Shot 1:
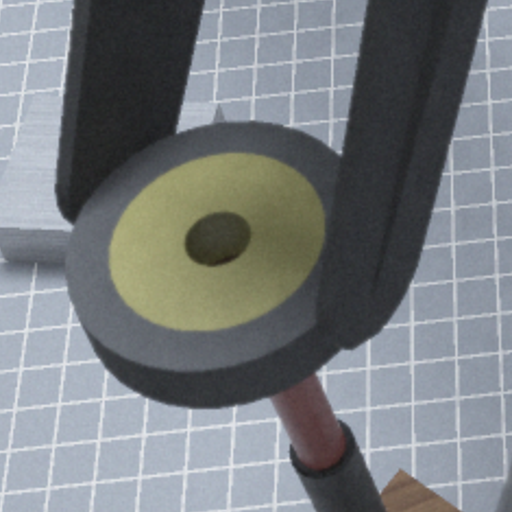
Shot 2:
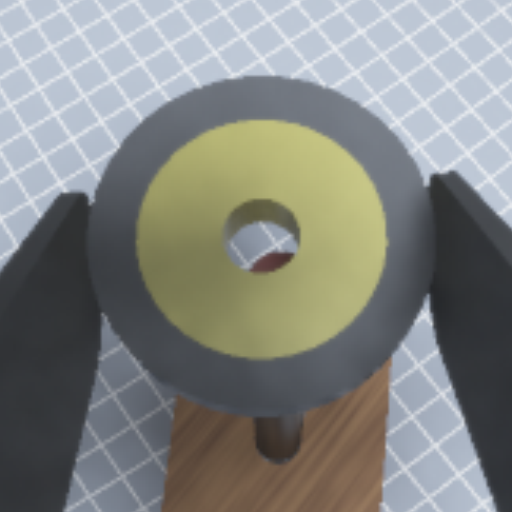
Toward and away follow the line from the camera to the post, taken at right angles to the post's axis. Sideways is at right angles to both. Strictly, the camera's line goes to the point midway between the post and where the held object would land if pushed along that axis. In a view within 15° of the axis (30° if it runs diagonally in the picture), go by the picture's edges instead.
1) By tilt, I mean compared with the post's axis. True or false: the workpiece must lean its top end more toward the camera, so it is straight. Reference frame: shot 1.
True

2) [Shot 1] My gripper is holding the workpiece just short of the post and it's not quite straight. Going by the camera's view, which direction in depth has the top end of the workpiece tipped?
Away from the camera

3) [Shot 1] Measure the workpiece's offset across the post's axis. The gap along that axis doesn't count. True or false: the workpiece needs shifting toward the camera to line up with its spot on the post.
False

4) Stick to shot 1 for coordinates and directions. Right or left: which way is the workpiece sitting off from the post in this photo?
left

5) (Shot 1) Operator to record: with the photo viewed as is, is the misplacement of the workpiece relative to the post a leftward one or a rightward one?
Leftward

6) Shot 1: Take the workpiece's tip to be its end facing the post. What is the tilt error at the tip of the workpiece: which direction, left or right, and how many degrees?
Left, 4°

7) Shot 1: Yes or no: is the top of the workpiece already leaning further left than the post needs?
no
